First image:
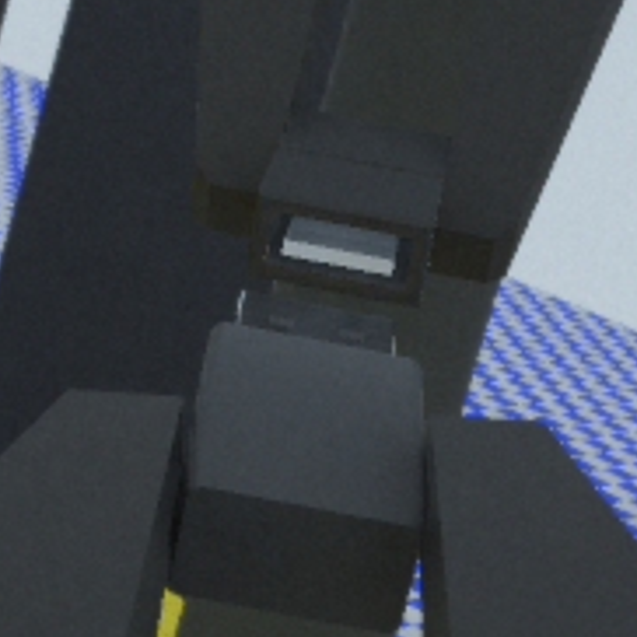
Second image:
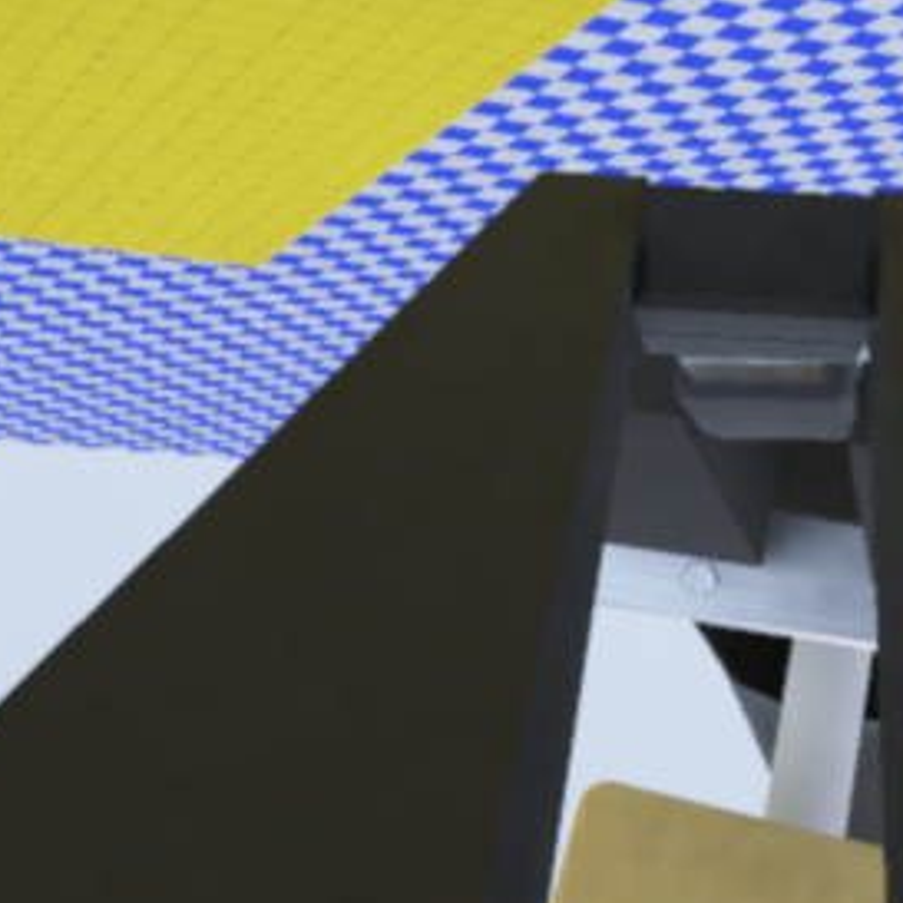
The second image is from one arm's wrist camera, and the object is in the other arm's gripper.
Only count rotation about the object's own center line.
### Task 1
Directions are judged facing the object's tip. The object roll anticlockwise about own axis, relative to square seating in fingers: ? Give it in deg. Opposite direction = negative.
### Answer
+7
